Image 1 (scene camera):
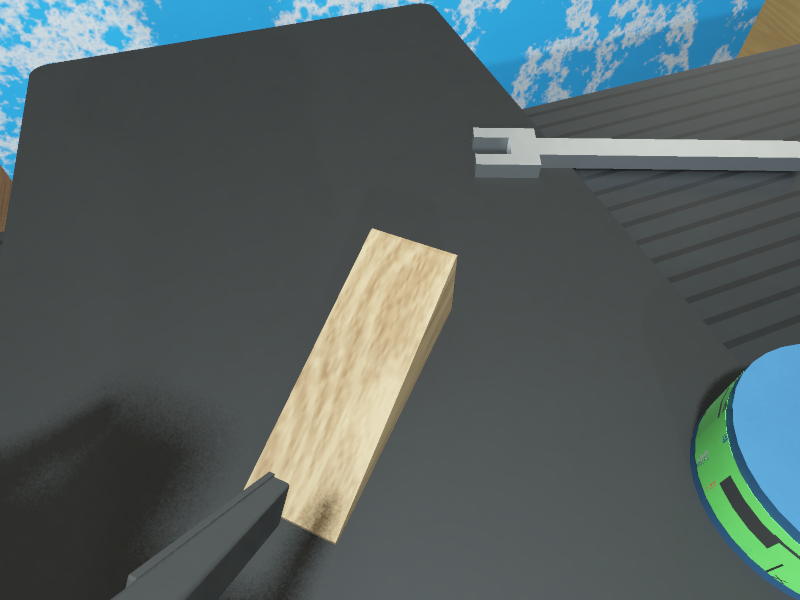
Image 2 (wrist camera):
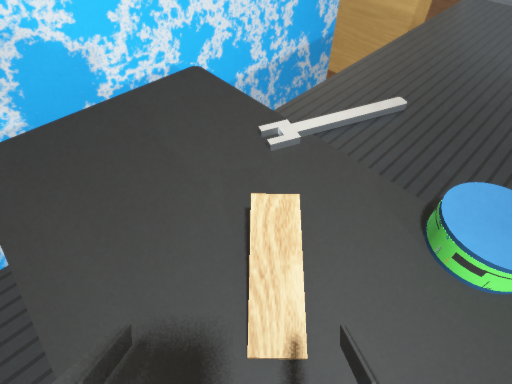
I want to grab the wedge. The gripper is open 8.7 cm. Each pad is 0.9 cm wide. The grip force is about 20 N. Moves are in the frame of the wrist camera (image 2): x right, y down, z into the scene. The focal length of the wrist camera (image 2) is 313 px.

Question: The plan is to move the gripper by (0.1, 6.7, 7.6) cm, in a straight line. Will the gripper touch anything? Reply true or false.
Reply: true

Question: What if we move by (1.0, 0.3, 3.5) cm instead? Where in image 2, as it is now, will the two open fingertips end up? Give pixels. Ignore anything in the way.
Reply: (177, 309) and (341, 309)
